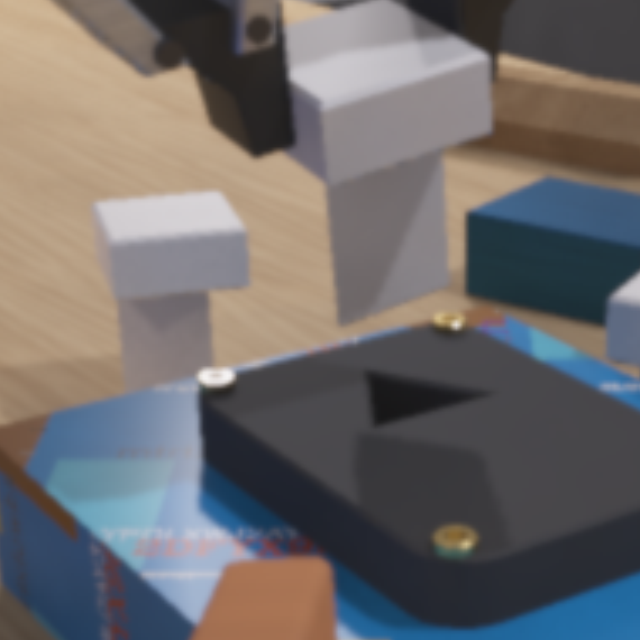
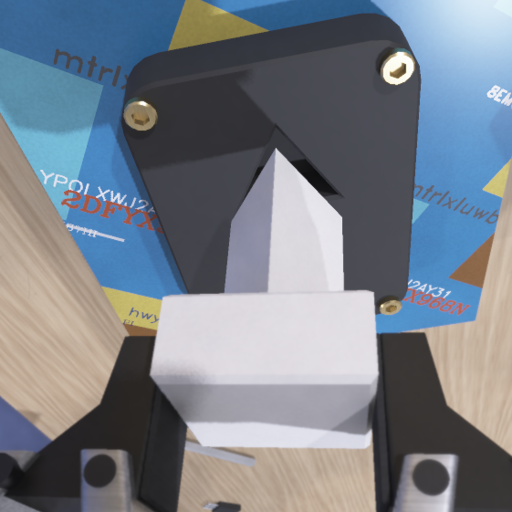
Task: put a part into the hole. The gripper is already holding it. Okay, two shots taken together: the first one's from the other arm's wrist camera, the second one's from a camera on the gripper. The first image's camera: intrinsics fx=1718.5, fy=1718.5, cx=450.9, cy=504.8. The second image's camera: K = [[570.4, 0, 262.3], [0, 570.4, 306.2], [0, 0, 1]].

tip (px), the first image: (375, 294)
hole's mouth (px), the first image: (410, 396)
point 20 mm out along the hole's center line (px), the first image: (409, 292)
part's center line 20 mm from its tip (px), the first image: (367, 196)
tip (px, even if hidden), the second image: (283, 194)
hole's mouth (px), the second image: (284, 182)
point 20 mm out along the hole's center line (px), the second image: (293, 241)
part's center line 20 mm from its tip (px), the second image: (279, 276)
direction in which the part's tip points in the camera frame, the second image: [0.05, -0.86, 0.50]
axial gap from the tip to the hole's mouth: 16.7 mm
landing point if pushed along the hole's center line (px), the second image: (275, 146)
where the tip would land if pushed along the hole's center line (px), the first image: (376, 379)
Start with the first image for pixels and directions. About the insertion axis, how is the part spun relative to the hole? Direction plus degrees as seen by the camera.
CW 2°
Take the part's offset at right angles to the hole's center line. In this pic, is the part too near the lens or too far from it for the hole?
Too far
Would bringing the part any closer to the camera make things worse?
No
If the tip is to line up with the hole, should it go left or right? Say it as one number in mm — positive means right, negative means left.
6.2
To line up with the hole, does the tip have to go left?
no
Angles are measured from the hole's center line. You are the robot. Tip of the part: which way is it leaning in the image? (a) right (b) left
a
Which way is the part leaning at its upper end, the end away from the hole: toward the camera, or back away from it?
Toward the camera
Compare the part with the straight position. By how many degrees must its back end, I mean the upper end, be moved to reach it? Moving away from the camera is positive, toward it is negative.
+11°
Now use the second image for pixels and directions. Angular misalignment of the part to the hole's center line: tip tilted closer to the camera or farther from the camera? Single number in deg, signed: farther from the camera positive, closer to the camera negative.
-8
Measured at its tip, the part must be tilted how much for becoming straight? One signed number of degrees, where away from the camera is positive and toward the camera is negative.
+8°
